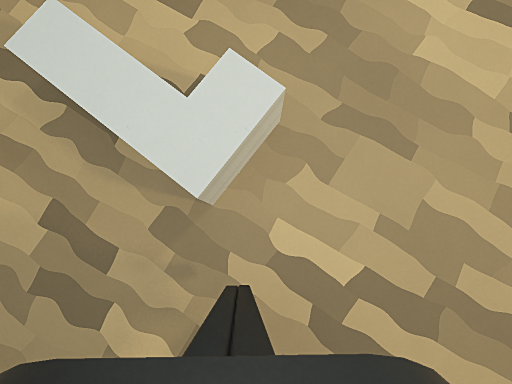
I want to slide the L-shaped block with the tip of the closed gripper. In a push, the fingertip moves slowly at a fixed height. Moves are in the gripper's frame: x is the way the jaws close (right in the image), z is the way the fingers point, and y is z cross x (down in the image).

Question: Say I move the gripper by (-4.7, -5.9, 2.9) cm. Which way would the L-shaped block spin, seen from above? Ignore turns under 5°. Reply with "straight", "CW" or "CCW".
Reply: straight
